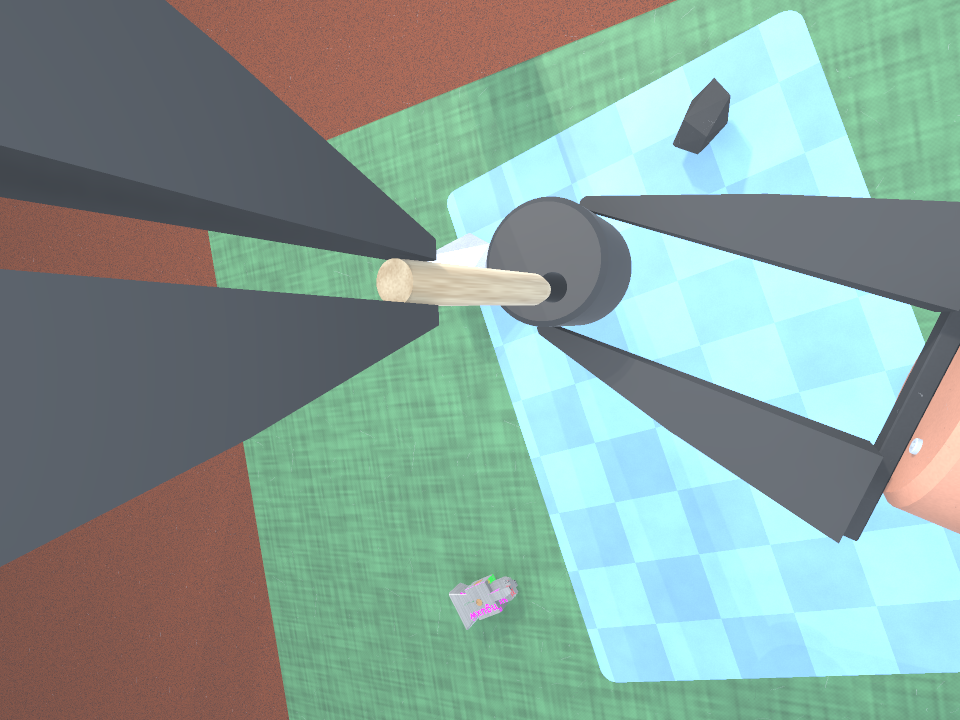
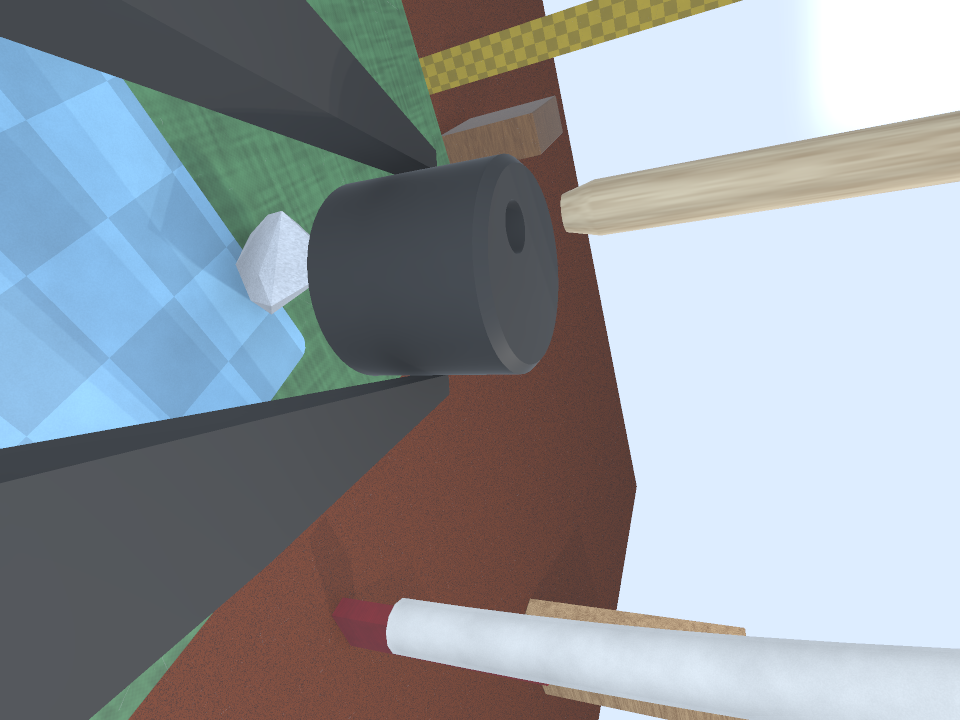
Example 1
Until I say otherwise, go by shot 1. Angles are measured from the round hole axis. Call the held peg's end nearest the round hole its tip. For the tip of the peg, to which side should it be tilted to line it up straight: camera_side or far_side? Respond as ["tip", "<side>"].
["tip", "far_side"]
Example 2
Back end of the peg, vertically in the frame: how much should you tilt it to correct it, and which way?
2°, up
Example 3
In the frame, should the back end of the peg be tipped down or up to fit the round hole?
up
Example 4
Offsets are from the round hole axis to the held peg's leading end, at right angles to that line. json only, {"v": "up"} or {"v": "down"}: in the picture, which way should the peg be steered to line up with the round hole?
{"v": "up"}
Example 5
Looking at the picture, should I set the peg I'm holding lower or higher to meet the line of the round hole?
higher
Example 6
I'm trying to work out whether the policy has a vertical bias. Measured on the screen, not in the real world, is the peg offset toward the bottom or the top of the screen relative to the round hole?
Bottom
